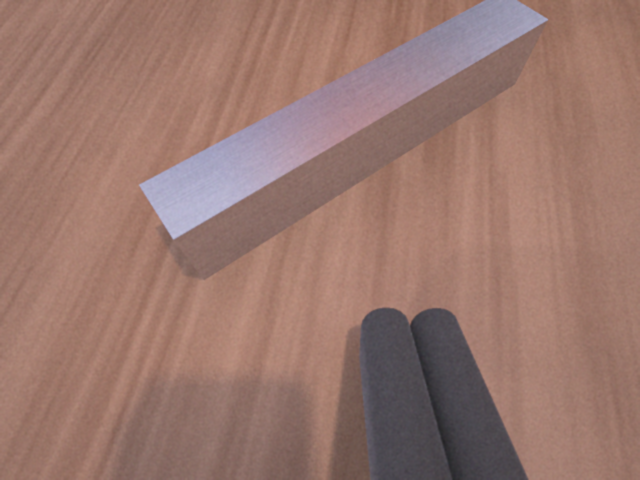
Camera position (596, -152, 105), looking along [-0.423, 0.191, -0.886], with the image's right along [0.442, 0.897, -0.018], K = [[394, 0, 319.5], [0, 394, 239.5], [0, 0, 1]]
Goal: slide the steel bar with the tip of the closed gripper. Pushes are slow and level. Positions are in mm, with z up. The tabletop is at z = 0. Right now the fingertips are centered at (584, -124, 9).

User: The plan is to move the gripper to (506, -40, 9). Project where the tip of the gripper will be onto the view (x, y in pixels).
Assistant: (488, 46)

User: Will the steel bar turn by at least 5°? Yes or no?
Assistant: Yes
